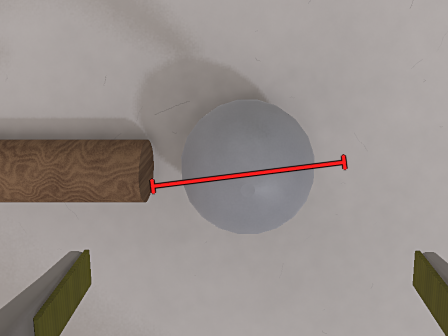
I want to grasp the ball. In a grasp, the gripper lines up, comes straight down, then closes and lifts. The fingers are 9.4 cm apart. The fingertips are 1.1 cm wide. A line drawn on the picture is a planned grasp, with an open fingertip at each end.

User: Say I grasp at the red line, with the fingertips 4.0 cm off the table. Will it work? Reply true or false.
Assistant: true
